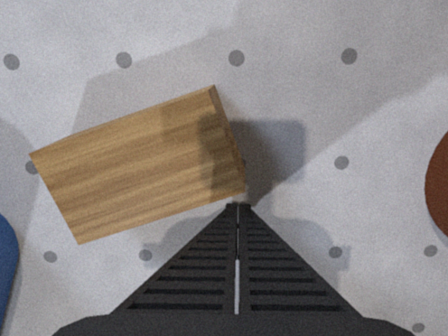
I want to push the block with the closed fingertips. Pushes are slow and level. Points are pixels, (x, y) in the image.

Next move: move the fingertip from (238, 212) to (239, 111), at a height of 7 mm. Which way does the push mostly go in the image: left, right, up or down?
up

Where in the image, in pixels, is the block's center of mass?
(149, 160)

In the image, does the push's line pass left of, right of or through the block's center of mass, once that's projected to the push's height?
Right of it

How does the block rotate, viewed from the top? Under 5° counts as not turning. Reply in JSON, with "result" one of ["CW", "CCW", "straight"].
{"result": "CCW"}
